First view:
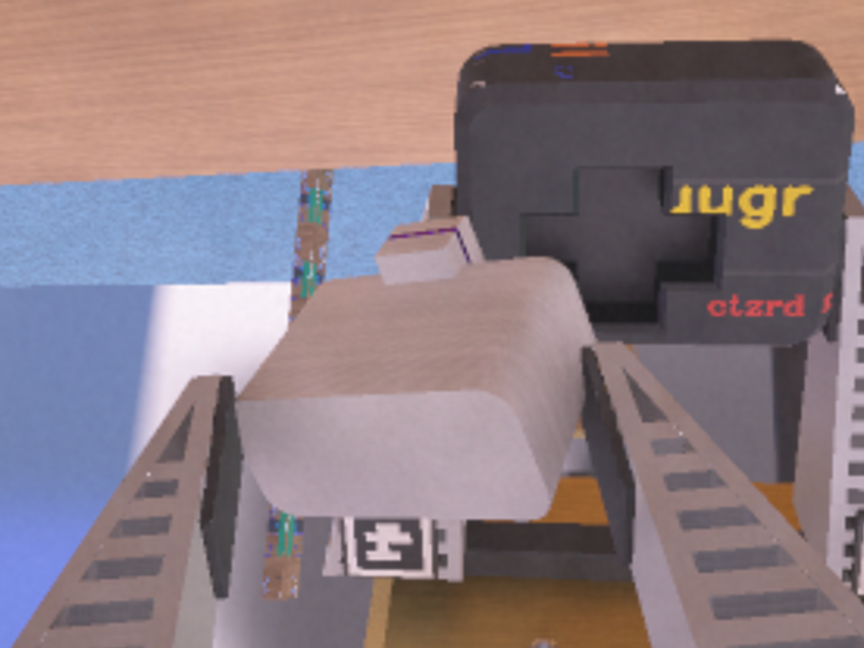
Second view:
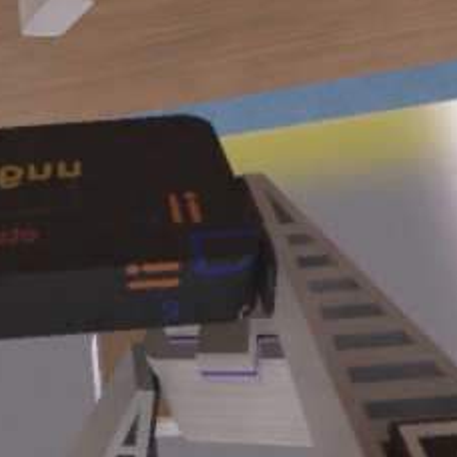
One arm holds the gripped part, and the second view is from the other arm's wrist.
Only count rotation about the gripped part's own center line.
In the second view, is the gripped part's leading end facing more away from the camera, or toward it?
toward
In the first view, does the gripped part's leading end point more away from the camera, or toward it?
away
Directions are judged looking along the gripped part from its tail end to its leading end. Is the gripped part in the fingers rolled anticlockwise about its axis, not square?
yes
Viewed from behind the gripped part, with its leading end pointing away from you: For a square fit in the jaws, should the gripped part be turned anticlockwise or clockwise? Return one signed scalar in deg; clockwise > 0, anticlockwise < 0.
19
